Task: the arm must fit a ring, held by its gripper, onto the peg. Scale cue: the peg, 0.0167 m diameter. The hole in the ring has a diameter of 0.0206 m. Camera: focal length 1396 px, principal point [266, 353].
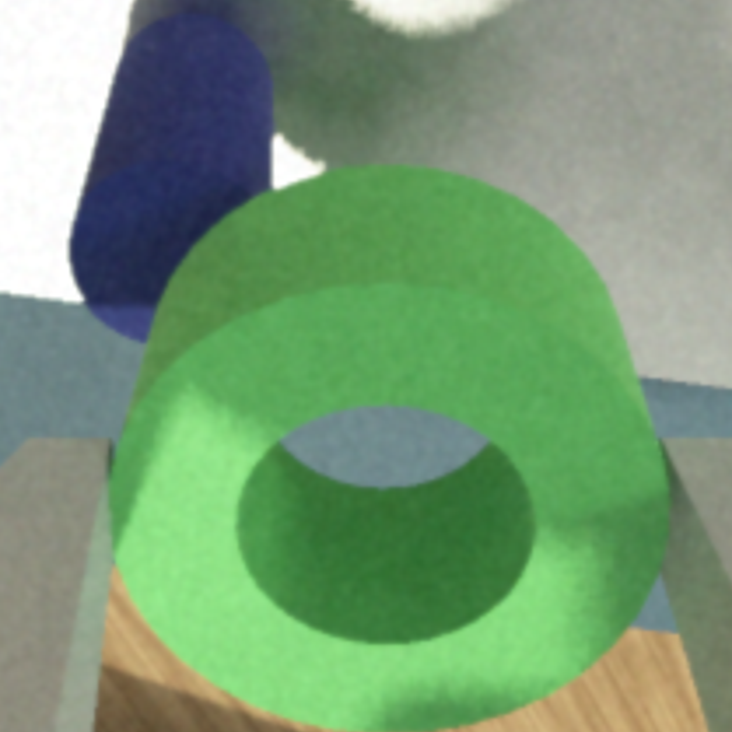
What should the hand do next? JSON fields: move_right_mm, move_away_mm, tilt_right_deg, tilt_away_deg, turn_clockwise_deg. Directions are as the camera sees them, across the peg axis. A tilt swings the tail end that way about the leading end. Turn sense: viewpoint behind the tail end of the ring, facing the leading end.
{"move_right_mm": -16.9, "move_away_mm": -10.0, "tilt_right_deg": 4, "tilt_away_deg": 0, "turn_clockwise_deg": 0}
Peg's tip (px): [170, 257]
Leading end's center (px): [383, 384]
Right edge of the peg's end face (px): [275, 255]
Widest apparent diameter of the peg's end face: 209 px
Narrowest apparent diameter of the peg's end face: 186 px
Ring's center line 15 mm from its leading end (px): [383, 493]
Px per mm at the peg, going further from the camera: 11.3
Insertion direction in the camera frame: [0.00, -0.51, 0.86]
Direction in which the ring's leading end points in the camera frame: [0.07, -0.50, 0.86]
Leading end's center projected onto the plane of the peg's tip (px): [380, 361]
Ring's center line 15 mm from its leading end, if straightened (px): [398, 494]
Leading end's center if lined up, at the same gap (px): [168, 277]
